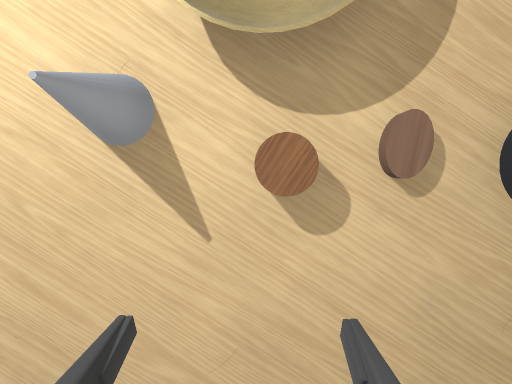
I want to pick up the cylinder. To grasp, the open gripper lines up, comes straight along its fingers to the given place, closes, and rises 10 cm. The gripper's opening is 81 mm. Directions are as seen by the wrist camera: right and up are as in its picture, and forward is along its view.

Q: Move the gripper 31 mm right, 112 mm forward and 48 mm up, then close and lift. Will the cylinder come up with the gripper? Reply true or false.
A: false
